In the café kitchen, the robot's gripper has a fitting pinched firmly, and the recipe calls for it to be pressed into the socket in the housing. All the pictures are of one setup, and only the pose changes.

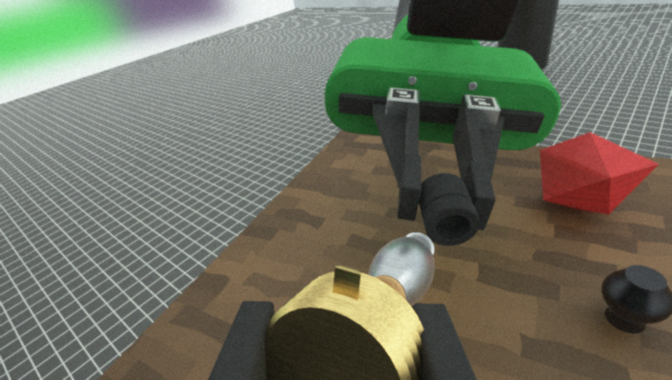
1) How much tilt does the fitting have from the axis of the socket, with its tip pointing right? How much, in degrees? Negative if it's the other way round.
+14
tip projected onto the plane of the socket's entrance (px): (415, 234)

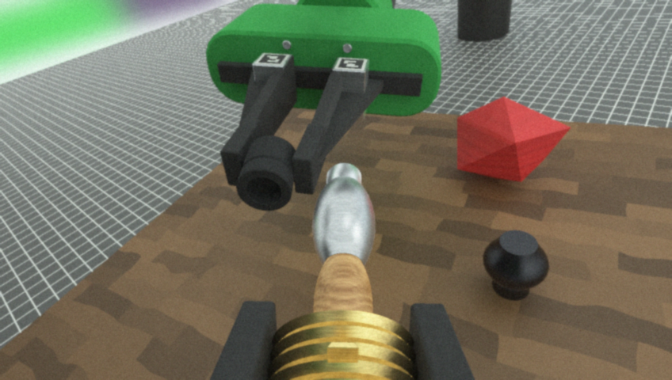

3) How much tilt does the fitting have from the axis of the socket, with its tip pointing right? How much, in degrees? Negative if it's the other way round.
0
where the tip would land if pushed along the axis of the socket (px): (343, 176)

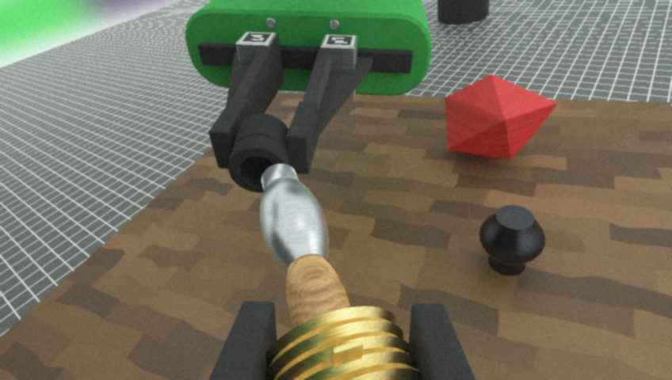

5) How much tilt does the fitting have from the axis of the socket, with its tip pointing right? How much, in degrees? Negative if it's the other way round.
-15
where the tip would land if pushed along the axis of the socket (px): (279, 171)

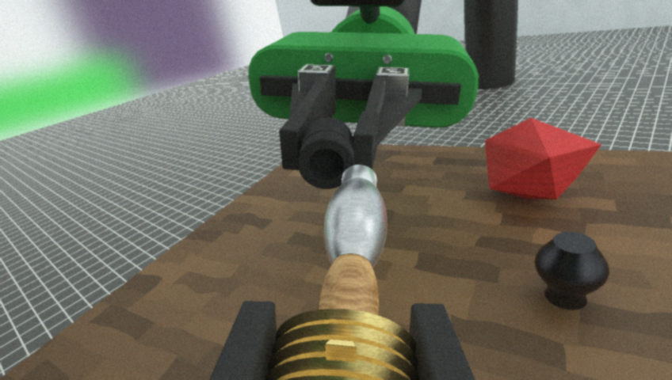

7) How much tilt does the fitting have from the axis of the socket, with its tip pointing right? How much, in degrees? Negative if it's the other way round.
+4
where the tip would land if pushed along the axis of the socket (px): (359, 172)

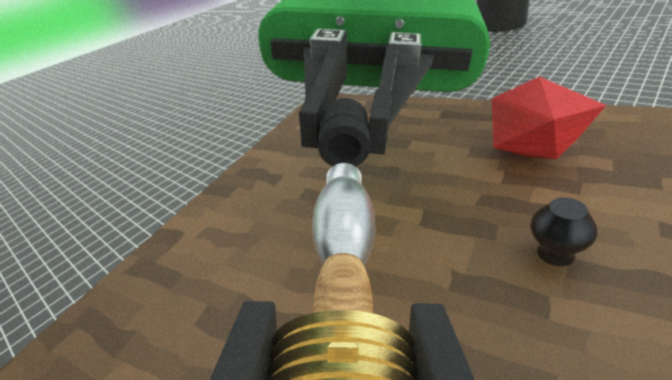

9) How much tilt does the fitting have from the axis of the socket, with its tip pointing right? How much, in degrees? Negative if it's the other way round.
0
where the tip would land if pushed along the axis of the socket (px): (344, 148)

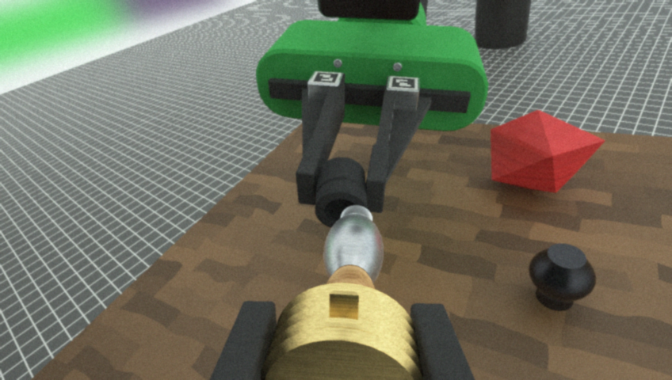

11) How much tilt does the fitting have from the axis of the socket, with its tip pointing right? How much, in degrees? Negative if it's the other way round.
+4
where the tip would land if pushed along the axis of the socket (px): (356, 212)

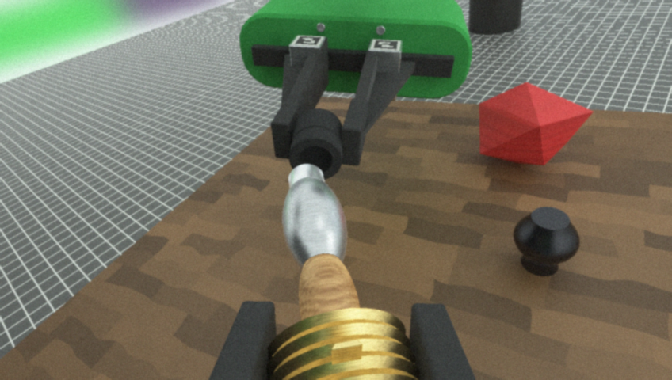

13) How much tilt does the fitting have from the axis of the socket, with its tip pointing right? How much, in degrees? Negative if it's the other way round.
-11
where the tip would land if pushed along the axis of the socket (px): (308, 155)

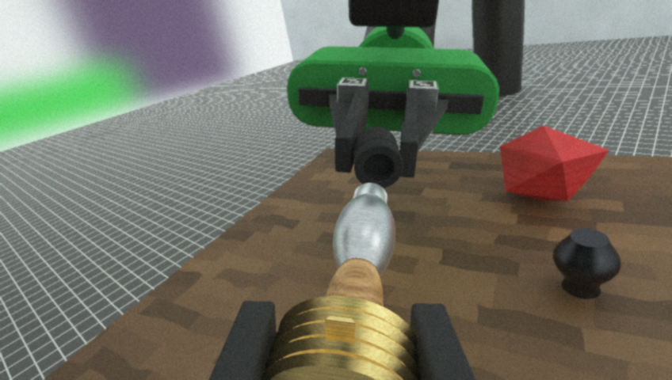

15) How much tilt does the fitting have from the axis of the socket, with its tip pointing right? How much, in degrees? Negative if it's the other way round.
+8
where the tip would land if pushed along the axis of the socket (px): (367, 168)
